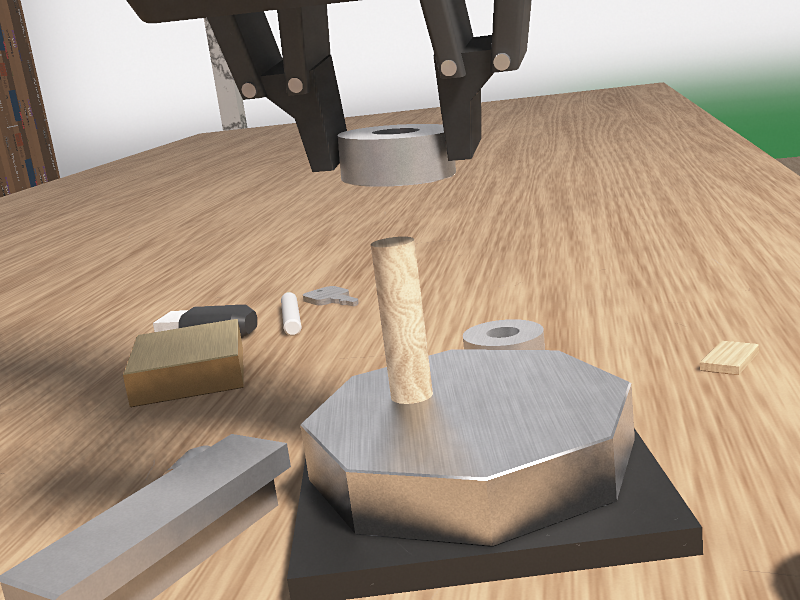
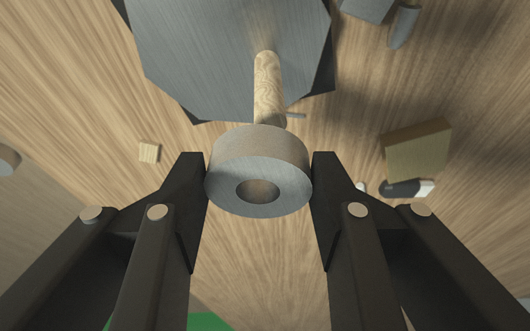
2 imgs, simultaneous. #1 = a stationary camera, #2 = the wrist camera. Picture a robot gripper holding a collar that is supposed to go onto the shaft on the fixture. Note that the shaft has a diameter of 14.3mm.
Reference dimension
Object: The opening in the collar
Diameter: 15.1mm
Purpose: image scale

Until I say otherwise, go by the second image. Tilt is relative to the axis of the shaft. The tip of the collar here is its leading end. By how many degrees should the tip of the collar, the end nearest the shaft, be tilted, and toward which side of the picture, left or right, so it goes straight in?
3.5° to the left

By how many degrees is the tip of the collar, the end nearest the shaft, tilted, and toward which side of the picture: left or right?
3.5° to the right

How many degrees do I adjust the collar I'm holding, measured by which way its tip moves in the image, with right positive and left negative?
-3.5°

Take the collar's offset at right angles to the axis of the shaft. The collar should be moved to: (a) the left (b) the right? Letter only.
b
